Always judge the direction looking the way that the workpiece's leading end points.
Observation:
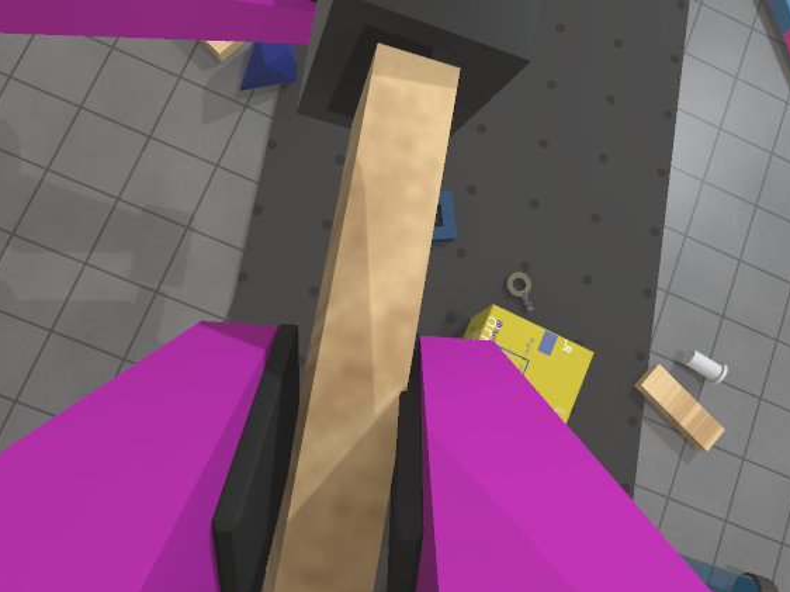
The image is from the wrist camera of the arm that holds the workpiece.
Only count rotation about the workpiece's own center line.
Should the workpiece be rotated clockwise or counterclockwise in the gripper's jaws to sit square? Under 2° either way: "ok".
counterclockwise
